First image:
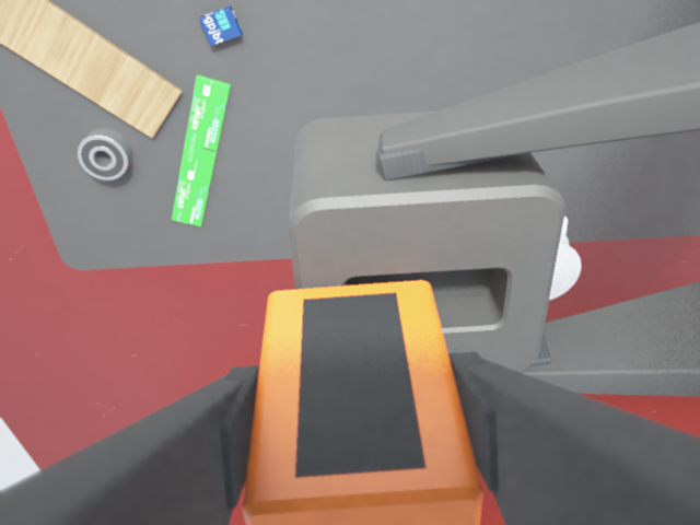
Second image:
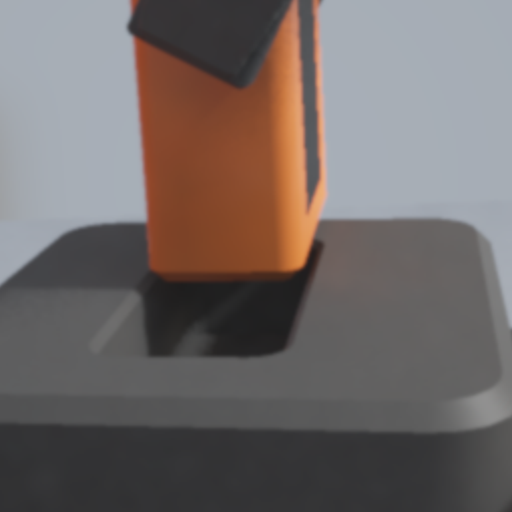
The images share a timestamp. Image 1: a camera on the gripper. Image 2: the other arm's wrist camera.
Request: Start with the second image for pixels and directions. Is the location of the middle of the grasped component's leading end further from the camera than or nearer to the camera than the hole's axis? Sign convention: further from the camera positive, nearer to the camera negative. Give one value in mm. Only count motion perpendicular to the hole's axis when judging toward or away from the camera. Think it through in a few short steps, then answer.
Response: The second image: leading end at (248, 237), hole at (221, 287)
The first image: leading end at (351, 310), hole at (426, 304)
Let g be the gap along the axis, d the offset away from the second image's camera, and s the offset to the right in the second image
s ≈ 3.4 mm
In the second image it looks 5.9 mm out along the axis: 0.95 g + 0.3 d = 5.9
In the first image it looks -17.5 mm across the axis (right is positive): -1.0 d + 0.01 s = -17.5
Solving: g = 0.7 mm, d = 17.5 mm
So: +17.5

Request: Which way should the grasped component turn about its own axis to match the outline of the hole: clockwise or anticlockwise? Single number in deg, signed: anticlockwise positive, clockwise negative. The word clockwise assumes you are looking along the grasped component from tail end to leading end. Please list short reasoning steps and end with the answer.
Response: Across its leading end, its midline runs from (193, 238) to (304, 236)
Matched to the hole, that would run from (193, 238) to (304, 237)
So it's rolled about 1° anticlockwise
So: -1

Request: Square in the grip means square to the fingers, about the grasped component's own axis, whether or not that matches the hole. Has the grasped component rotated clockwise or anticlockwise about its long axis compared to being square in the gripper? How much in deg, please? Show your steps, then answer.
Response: Across its leading end, its midline runs from (193, 238) to (304, 236)
Square in the fingers, that would run from (193, 238) to (304, 237)
So it's rolled about 1° anticlockwise
So: 1° anticlockwise
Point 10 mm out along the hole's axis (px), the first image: (432, 332)
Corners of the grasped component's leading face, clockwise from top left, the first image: (274, 292), (424, 281), (423, 326), (281, 337)
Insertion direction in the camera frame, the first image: [-0.04, -0.57, 0.82]
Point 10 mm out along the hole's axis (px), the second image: (216, 196)
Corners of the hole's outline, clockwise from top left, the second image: (180, 240), (319, 239), (279, 354), (90, 352)
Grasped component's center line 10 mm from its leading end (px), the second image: (243, 157)
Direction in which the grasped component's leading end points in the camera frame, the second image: [0.06, 0.98, 0.20]
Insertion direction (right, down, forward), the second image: [0.06, 0.98, 0.20]
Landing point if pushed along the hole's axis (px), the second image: (248, 242)
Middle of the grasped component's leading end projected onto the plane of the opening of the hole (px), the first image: (350, 308)
